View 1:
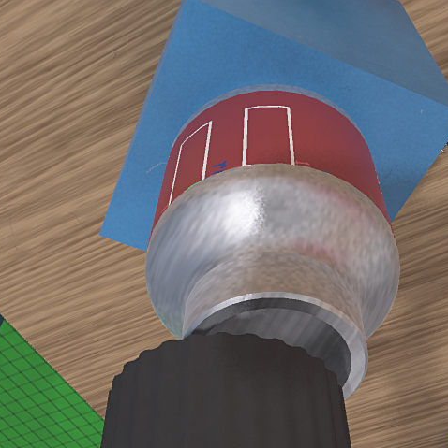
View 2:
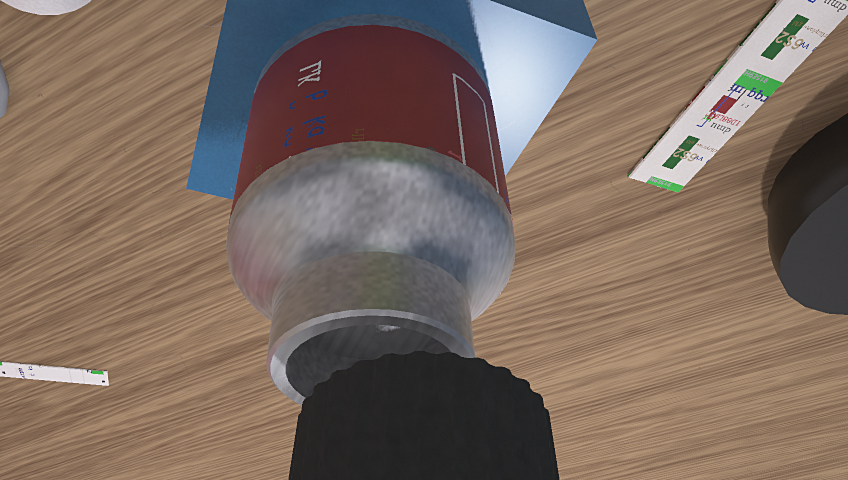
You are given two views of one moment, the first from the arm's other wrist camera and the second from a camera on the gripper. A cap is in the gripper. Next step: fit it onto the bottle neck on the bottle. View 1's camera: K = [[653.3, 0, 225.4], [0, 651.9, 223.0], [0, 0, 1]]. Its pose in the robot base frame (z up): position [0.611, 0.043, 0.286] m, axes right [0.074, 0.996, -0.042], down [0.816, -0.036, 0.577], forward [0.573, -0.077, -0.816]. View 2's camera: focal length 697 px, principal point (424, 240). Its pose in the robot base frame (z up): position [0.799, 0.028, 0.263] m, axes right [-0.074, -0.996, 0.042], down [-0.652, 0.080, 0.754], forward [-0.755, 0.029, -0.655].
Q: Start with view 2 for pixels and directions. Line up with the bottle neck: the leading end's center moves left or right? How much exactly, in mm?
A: left, 8.1 mm
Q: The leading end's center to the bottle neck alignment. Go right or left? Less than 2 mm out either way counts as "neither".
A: left
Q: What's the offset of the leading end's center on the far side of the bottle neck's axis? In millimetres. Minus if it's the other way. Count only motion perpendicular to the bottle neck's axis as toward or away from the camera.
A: +0.7
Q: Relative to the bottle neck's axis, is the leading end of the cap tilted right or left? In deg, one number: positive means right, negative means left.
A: +2.5
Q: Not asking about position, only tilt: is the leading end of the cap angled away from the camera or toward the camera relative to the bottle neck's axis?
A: away
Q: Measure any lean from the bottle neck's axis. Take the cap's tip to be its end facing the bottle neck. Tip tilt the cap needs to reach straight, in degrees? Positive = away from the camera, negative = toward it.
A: -6.8°
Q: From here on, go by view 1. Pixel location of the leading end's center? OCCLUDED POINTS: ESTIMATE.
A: (225, 405)
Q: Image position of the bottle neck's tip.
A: (273, 365)
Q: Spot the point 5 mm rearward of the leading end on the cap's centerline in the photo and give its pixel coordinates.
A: (225, 432)
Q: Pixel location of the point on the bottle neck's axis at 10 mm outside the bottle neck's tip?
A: (274, 410)
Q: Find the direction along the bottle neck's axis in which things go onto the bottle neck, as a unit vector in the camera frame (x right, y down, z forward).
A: [0.04, -0.58, 0.82]
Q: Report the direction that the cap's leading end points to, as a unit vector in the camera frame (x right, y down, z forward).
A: [0.00, -0.67, 0.74]
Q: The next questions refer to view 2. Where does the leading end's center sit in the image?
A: (423, 430)
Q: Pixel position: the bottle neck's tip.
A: (372, 373)
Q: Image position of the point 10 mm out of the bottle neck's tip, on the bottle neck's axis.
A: (371, 430)
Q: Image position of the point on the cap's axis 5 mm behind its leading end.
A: (423, 459)
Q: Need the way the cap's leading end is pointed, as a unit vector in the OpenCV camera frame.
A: [0.00, -0.67, 0.74]
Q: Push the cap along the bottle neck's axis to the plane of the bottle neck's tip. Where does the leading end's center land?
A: (421, 374)
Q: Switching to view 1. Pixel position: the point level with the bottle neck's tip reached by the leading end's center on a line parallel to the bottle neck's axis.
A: (228, 360)
